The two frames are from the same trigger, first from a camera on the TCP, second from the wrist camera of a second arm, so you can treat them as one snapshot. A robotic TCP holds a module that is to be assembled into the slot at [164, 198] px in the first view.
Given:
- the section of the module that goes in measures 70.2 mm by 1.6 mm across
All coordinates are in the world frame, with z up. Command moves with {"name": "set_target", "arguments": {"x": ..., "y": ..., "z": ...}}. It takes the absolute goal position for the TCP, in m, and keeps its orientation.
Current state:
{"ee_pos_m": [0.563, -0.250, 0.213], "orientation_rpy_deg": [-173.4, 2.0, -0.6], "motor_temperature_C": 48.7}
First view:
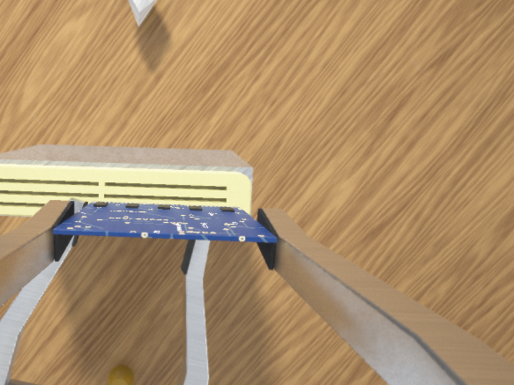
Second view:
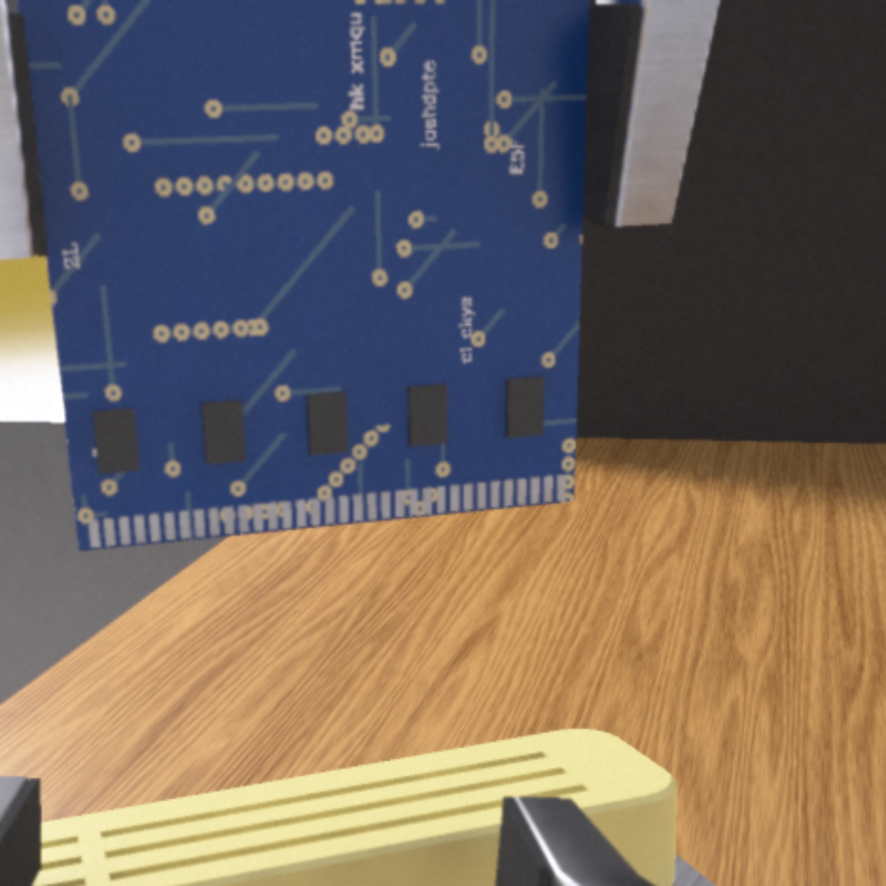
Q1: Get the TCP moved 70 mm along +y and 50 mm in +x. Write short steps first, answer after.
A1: Now at [0.563, -0.250, 0.213]
Move by [0.050, 0.070, 0.000]
x: 0.563 + 0.050 = 0.613
y: -0.250 + 0.070 = -0.180
z: 0.213 + 0.000 = 0.213
Final answer: {"name": "set_target", "arguments": {"x": 0.613, "y": -0.180, "z": 0.213}}
